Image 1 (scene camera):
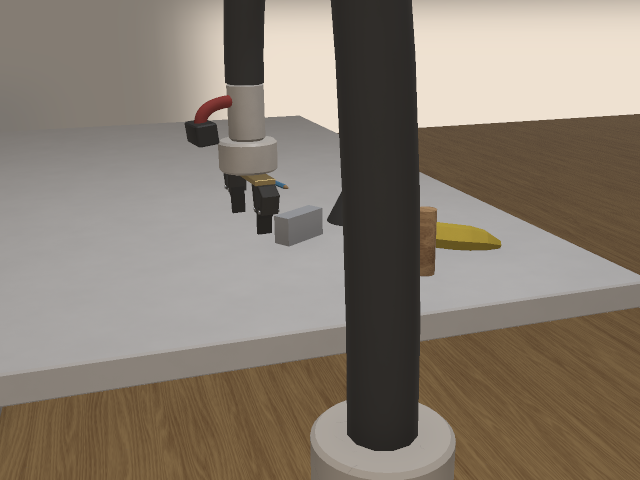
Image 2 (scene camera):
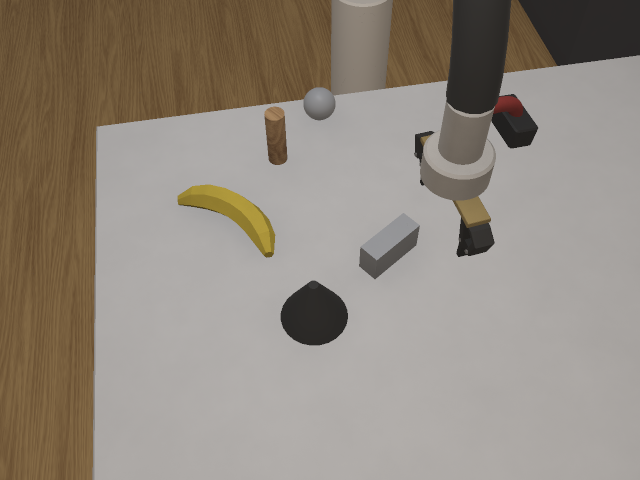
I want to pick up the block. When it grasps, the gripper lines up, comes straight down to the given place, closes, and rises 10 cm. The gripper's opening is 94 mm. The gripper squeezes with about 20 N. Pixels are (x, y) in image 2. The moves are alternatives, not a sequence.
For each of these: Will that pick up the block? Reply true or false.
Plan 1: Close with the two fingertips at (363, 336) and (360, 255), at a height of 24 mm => false
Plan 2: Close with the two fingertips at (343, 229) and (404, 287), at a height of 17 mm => true
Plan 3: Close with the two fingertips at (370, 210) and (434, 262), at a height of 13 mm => true
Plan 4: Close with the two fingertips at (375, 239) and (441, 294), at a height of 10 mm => true
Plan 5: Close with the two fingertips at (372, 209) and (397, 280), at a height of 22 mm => true
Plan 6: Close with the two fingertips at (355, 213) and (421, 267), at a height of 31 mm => true
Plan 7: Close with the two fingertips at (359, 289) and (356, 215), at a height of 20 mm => false
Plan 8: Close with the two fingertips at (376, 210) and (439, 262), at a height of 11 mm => true
